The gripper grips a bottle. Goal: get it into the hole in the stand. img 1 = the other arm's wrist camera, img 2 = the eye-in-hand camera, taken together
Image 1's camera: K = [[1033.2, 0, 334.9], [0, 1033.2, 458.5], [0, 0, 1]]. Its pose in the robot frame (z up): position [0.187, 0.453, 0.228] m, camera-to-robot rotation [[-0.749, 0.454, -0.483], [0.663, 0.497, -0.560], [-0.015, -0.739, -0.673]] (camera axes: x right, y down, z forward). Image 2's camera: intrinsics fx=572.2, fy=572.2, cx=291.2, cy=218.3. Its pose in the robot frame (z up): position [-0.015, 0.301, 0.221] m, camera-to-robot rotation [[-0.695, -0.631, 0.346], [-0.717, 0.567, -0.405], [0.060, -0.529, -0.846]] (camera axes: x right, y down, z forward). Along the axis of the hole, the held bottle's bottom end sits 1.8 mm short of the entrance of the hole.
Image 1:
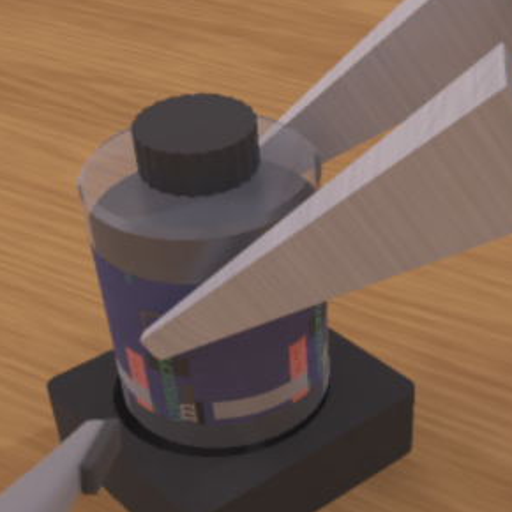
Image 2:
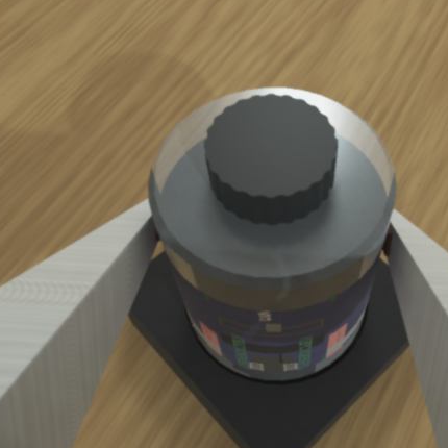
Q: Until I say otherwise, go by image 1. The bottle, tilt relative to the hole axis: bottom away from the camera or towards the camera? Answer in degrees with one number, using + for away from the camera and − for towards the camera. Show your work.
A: If it were straight, the bottle would be seen about 52° from end-on
It's seen about 49° from end-on
Its top leans 52 - 49 = 3° towards the camera, so its bottom points away from the camera
Answer: +3
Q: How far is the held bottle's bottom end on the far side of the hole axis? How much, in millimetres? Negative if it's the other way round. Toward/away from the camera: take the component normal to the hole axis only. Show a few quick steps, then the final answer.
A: Image 1: bottom at (227, 380), hole at (222, 384)
Image 2: bottom at (277, 295), hole at (277, 292)
Let g be the gap along the axis, d the offset away from image 1's camera, and s the offset to the right in image 1
s ≈ 1.7 mm
In image 1 it looks 1.2 mm out along the axis: 0.79 g + 0.61 d = 1.2
In image 2 it looks 0.0 mm across the axis (right is positive): 0.97 d + 0.26 s = 0.0
Solving: g = 1.9 mm, d = -0.5 mm
Answer: -0.5
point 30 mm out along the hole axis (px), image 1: (213, 304)
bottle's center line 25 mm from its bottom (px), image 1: (219, 316)
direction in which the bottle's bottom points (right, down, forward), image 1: [0.02, 0.70, 0.71]
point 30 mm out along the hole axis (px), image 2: (280, 254)
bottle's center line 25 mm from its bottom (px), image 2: (275, 263)
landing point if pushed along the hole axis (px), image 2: (277, 297)
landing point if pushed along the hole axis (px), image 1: (227, 384)
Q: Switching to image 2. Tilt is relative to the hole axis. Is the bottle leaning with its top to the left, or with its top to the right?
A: Top to the left
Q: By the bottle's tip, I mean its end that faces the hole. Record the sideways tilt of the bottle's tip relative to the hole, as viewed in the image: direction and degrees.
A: Right, 3°
